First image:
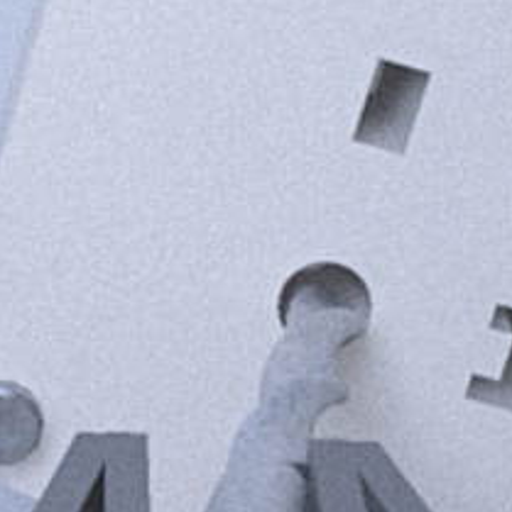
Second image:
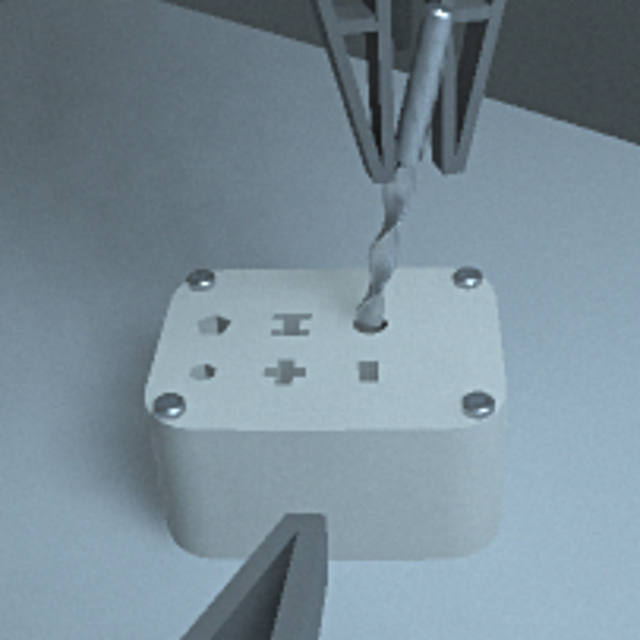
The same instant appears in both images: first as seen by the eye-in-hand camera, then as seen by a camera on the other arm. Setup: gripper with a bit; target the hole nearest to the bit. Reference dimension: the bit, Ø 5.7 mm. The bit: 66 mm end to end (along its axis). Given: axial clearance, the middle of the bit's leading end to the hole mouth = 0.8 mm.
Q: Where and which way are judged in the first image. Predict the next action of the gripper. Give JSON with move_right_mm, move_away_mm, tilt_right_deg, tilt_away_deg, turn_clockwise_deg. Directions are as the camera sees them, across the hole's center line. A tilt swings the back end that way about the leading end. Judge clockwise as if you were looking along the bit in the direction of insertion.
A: {"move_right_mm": -0.3, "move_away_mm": -0.2, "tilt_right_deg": 10, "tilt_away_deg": 7, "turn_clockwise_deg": 0}

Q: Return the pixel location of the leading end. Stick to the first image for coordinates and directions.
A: (331, 311)

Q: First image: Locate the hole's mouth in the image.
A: (324, 306)

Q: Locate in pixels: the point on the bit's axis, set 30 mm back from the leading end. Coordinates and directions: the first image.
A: (278, 464)

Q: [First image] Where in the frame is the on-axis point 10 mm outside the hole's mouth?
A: (339, 361)

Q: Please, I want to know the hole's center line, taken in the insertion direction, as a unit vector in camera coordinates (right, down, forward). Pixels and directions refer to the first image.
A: [0.02, -0.18, 0.98]

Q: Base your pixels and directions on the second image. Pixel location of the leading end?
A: (367, 320)

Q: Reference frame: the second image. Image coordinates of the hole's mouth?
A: (370, 324)

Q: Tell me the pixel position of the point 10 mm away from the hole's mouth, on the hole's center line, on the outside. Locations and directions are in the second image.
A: (368, 280)

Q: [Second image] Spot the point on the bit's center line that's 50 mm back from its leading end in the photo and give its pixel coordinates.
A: (422, 89)

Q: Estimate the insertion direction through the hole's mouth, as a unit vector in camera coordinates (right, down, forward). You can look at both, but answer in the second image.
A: [0.00, 0.87, 0.49]

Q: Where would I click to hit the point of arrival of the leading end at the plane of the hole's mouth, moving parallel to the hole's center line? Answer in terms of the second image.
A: (368, 324)

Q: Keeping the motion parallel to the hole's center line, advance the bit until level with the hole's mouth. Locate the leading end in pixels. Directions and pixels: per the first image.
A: (329, 307)
